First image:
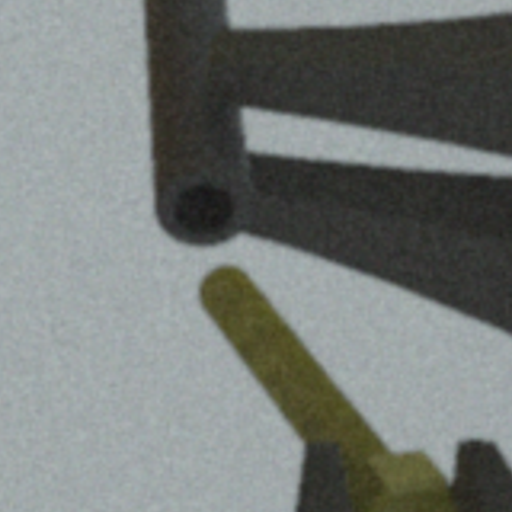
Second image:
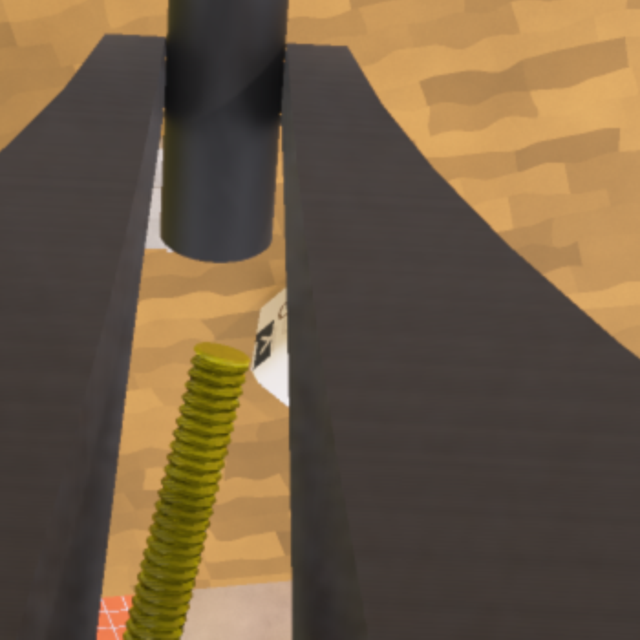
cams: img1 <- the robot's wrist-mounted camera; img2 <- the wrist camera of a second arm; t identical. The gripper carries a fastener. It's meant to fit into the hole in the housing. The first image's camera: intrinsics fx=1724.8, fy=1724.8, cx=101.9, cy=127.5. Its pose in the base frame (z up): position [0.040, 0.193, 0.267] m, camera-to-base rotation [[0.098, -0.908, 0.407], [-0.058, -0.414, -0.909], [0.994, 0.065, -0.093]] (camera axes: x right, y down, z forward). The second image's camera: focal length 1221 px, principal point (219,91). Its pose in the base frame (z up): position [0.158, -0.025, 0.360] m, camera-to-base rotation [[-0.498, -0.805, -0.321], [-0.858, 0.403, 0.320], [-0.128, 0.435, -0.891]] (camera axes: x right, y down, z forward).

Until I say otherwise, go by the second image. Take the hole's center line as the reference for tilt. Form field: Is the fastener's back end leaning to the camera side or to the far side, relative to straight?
The back end leans 17° to the camera side.
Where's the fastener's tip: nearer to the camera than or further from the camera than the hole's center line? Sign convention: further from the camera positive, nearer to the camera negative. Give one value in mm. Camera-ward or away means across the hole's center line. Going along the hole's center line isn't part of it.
-1.4
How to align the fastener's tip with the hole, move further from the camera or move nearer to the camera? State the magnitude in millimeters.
1.4 mm further
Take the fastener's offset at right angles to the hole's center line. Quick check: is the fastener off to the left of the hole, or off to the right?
It's off to the right.
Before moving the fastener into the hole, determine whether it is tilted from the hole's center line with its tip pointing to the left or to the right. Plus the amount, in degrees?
11° right
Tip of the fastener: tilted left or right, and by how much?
Right by 11°
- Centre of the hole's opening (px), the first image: (204,209)
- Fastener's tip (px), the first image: (223,287)
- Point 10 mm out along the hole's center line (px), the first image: (210,267)
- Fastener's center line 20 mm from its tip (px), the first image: (301,389)
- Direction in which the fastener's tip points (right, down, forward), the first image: [-0.30, -0.39, 0.87]
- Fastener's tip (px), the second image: (222,351)
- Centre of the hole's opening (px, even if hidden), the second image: (215,238)
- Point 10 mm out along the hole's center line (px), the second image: (211,328)
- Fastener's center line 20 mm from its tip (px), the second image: (175,542)
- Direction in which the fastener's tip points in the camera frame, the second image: [0.24, -0.97, -0.05]
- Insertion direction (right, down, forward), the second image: [0.05, -0.94, -0.33]
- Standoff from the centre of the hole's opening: 11.6 mm
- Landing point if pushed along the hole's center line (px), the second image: (228,246)
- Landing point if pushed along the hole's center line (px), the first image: (216,220)
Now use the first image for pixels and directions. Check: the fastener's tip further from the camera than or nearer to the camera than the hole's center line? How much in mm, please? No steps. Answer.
1.6 mm further
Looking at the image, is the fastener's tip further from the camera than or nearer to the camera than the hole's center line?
Further
